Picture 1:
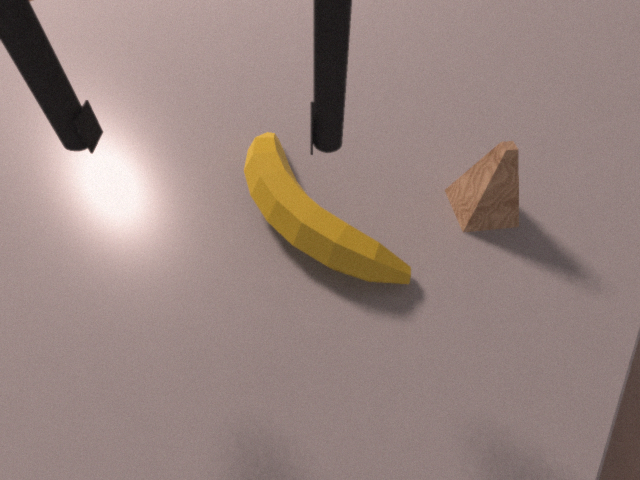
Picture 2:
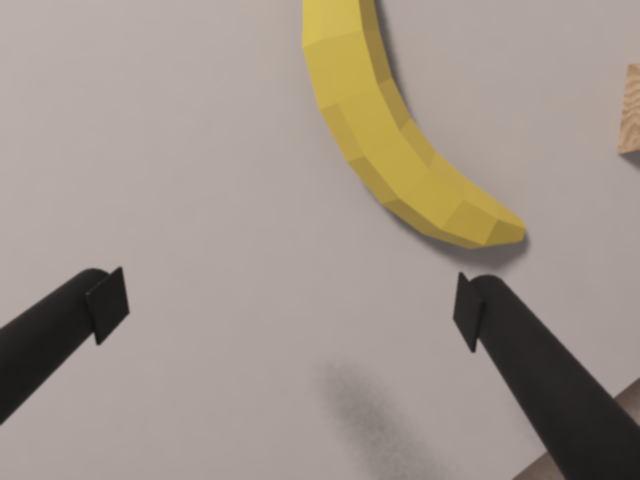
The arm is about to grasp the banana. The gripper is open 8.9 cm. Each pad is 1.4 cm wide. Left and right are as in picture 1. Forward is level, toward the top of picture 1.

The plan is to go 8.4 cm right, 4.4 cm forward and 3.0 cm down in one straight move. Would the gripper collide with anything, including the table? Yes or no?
No
